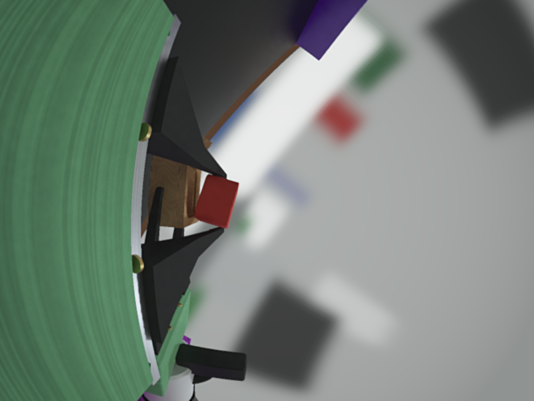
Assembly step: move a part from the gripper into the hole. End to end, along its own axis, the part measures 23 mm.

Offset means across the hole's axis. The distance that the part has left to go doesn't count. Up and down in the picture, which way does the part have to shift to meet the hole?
Up
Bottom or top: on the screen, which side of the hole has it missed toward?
bottom
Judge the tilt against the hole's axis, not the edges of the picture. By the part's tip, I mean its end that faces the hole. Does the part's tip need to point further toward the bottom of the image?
Yes
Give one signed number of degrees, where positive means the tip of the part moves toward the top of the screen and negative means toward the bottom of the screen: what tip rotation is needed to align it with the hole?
-12
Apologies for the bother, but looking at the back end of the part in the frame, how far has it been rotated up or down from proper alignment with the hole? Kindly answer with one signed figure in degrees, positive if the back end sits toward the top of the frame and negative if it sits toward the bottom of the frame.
-12°
